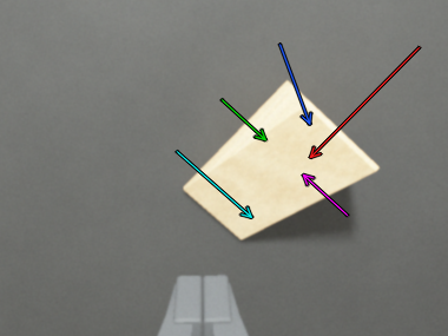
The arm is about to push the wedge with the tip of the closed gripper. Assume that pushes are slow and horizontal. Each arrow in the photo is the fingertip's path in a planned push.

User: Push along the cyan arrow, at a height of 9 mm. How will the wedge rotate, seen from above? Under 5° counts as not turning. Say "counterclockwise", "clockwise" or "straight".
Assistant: counterclockwise
